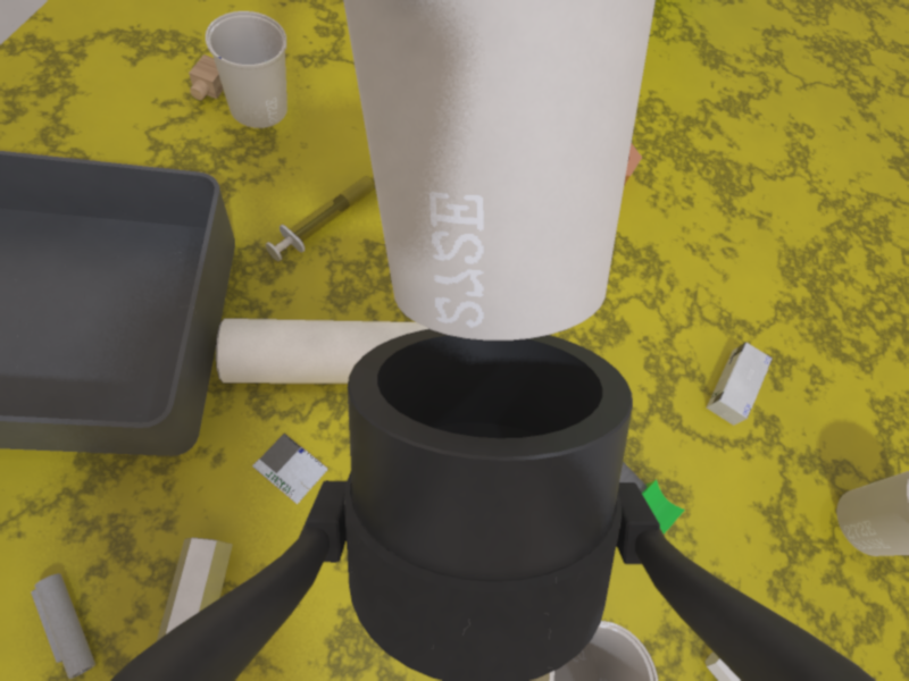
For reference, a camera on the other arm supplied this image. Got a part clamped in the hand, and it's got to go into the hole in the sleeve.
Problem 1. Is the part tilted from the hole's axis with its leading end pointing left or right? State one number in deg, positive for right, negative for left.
4
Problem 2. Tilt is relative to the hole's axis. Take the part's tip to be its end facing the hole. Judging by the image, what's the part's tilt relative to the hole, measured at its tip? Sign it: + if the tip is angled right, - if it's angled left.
4°
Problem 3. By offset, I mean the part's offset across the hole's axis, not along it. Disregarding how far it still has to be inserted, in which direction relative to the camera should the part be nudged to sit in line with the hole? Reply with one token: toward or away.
toward
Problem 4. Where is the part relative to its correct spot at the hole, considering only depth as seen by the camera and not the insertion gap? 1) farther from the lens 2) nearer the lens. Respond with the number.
1
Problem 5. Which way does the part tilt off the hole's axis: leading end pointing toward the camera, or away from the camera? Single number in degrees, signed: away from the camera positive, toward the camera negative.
8
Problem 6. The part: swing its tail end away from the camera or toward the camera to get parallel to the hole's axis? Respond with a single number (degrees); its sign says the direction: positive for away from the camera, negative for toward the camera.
8
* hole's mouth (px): [489, 377]
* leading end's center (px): [498, 285]
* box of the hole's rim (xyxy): [377, 333, 602, 438]
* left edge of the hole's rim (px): [379, 369]
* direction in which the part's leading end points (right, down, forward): [0.04, 0.85, 0.52]
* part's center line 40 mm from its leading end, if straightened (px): [513, 53]
